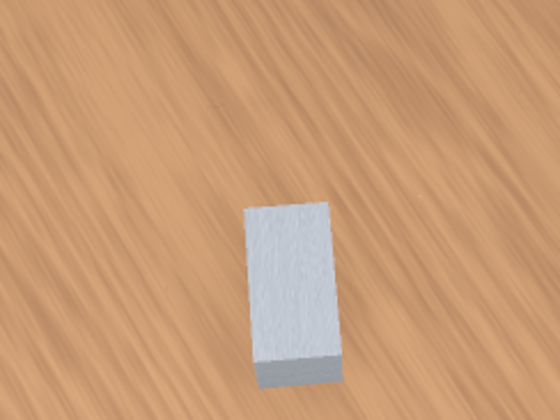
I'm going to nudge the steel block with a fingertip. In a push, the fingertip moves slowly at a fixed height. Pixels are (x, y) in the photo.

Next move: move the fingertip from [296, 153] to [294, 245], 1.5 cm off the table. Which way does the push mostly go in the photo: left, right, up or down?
down

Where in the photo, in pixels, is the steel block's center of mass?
[293, 295]

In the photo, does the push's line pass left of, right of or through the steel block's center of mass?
Through it

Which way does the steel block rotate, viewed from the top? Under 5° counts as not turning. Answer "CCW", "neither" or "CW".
neither
